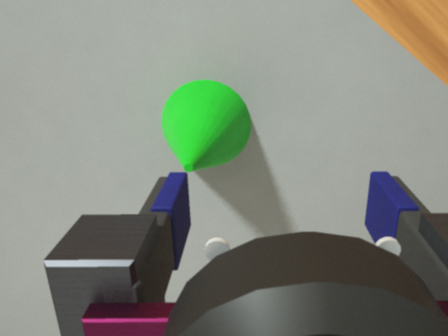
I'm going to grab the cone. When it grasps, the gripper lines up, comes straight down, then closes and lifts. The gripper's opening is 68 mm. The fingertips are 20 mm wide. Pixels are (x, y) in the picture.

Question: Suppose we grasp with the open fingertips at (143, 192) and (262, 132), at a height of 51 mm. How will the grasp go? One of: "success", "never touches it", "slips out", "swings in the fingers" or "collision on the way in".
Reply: success
